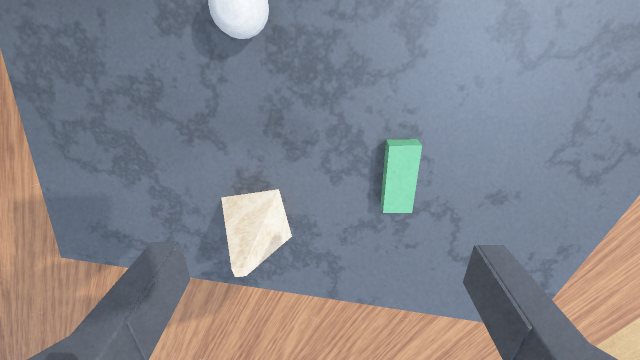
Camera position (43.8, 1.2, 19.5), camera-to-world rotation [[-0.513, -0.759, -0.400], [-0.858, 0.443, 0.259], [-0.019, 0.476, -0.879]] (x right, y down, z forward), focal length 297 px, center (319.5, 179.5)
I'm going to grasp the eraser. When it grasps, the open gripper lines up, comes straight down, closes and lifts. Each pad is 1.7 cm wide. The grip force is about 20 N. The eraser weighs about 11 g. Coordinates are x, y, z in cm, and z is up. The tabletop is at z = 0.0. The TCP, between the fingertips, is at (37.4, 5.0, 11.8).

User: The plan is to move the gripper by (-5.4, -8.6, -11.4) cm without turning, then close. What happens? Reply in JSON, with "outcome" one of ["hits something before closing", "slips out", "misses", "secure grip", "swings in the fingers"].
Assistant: {"outcome": "hits something before closing"}

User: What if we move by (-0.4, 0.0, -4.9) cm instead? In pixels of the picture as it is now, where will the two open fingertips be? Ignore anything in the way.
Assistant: (232, 196) and (428, 197)

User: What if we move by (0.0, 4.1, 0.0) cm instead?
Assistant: (107, 300) and (362, 303)

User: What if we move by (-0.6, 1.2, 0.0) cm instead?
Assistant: (174, 283) and (441, 286)

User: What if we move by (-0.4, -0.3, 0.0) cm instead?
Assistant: (200, 265) and (480, 268)
